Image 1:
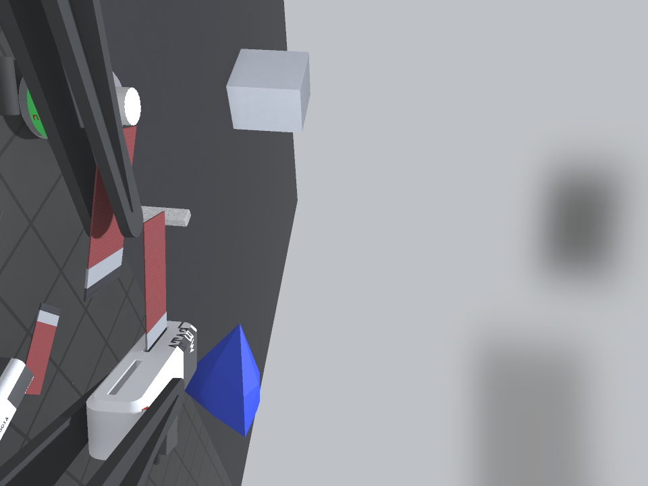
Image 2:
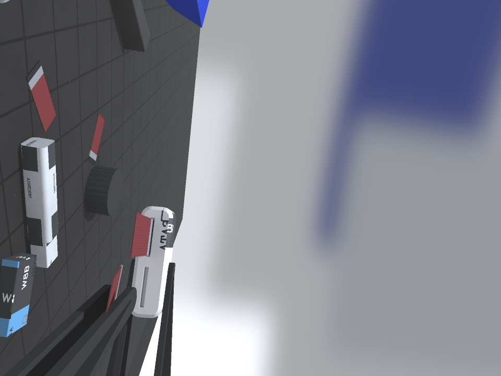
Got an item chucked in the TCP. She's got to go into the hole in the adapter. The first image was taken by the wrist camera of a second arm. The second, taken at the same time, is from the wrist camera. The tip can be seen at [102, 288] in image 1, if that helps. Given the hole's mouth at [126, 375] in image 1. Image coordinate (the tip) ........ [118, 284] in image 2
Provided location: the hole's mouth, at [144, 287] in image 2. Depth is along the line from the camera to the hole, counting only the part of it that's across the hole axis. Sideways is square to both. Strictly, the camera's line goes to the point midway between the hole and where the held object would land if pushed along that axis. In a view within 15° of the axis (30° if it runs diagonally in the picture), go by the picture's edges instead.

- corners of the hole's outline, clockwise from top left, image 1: [136, 359], [142, 359], [114, 394], [108, 393]

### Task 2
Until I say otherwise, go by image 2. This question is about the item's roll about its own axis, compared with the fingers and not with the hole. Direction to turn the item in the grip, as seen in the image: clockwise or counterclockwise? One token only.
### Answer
counterclockwise

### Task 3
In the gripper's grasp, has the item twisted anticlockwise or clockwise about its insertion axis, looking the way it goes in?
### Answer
Clockwise
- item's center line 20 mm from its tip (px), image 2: [114, 292]

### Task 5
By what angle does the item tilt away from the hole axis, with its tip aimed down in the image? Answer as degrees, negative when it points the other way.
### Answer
-4

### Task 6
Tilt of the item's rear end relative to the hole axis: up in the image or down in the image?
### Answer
down
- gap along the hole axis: 2.7 cm
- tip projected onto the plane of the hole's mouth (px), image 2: [130, 280]

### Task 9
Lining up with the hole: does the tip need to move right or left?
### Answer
right

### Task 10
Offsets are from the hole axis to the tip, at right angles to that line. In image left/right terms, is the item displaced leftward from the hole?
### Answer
Yes
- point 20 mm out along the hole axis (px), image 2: [136, 291]

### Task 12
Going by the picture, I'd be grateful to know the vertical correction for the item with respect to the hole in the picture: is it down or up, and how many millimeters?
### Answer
Down, 4 mm
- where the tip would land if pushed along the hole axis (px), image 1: [106, 369]
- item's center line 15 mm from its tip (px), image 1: [107, 241]
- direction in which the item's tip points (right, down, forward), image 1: [-0.22, 0.92, 0.32]

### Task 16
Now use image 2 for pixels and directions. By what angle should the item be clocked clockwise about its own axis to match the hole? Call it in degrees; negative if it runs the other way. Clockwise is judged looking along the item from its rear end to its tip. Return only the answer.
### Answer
-4

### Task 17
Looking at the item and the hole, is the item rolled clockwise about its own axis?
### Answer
yes
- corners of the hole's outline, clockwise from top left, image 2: [144, 267], [148, 267], [143, 307], [139, 307]

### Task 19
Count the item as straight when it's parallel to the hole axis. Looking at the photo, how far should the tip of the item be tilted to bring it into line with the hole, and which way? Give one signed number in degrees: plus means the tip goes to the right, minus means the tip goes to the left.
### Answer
9°
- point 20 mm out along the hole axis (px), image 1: [124, 314]

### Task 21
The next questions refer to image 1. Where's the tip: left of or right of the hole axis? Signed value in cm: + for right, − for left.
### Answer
-0.6

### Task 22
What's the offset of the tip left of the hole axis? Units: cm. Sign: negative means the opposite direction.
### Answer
+0.6
